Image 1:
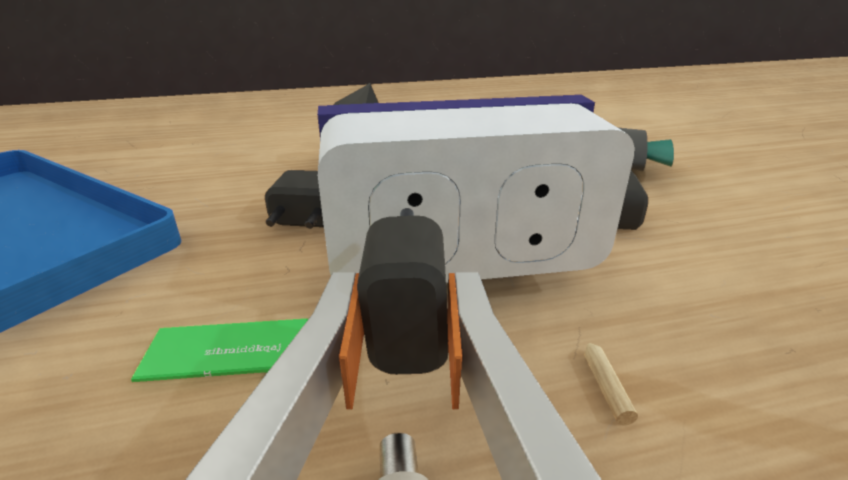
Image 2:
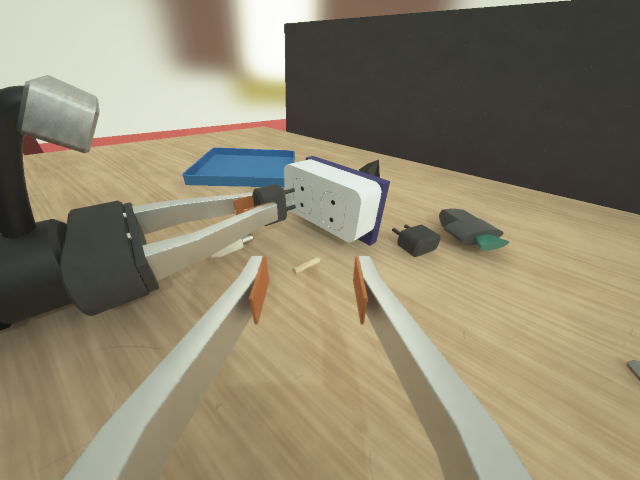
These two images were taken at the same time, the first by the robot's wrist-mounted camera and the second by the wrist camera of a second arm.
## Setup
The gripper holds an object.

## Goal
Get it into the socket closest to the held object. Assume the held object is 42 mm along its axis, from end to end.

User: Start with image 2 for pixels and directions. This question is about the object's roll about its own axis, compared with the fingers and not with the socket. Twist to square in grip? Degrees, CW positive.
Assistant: +3°

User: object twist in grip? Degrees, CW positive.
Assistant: -3°

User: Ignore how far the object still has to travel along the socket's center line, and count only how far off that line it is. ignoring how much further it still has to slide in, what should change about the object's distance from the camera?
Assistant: make it closer

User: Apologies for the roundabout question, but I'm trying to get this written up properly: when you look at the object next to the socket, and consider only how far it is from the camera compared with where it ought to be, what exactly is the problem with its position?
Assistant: It's too far from the camera

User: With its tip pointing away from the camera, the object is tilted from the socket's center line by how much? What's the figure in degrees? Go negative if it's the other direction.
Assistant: -8

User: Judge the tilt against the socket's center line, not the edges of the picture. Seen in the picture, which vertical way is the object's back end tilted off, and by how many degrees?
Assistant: Up, 3°

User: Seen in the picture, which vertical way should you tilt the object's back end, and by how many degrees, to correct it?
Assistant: Down, 3°
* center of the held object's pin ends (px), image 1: (409, 239)
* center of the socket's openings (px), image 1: (415, 225)
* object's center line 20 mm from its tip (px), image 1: (407, 276)
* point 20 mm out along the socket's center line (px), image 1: (424, 256)
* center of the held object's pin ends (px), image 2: (294, 198)
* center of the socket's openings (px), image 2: (302, 196)
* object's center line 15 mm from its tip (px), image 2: (282, 201)
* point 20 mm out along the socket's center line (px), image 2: (287, 202)
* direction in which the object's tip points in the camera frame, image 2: [0.80, -0.33, 0.51]
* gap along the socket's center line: 8.1 mm
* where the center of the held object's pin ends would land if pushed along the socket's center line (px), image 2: (300, 196)
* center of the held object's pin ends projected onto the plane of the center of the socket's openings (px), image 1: (406, 227)
